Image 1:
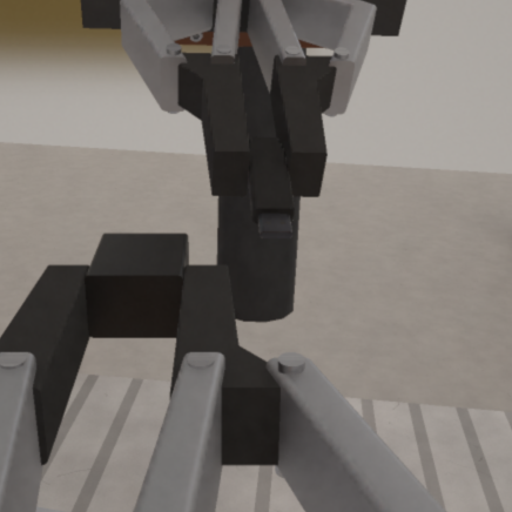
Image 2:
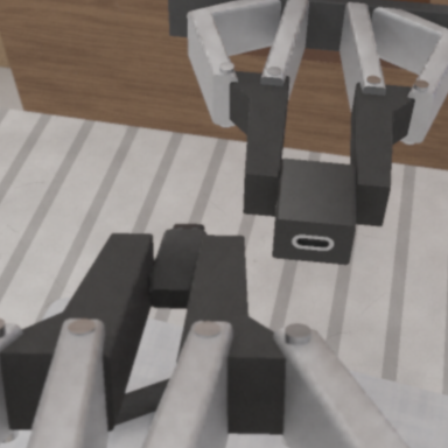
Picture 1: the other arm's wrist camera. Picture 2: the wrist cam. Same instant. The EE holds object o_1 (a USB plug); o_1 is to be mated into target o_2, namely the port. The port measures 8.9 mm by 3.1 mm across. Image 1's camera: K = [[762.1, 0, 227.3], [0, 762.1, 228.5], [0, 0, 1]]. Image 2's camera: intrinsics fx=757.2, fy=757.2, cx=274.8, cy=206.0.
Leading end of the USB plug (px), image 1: (276, 235)
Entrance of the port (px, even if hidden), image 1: (146, 261)
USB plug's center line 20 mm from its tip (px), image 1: (269, 183)
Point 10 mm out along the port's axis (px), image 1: (150, 245)
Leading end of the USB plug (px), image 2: (188, 227)
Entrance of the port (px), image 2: (312, 242)
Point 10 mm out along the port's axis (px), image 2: (311, 271)
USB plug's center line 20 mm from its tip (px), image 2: (179, 262)
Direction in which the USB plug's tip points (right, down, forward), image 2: [0.00, -0.38, 0.93]
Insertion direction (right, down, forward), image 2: [0.08, -0.69, 0.72]
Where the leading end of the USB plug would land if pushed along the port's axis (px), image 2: (191, 217)
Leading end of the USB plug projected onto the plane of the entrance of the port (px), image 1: (277, 241)
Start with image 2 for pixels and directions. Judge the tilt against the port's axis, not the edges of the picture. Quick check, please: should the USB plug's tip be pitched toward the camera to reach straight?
Yes
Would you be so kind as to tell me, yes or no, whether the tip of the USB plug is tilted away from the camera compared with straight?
Yes
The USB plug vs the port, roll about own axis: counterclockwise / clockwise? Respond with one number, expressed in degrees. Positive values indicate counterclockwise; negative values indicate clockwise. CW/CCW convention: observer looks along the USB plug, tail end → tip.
3
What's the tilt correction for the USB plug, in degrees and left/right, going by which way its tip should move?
2° right
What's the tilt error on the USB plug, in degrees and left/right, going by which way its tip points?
2° left
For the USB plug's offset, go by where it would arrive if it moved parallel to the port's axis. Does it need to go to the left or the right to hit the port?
right
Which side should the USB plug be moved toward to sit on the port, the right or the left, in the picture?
right
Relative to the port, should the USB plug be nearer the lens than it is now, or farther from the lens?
Farther
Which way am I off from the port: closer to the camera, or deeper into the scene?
Closer to the camera.
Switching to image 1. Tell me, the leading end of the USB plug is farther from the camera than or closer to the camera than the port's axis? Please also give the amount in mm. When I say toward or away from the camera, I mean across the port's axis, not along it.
7 mm closer
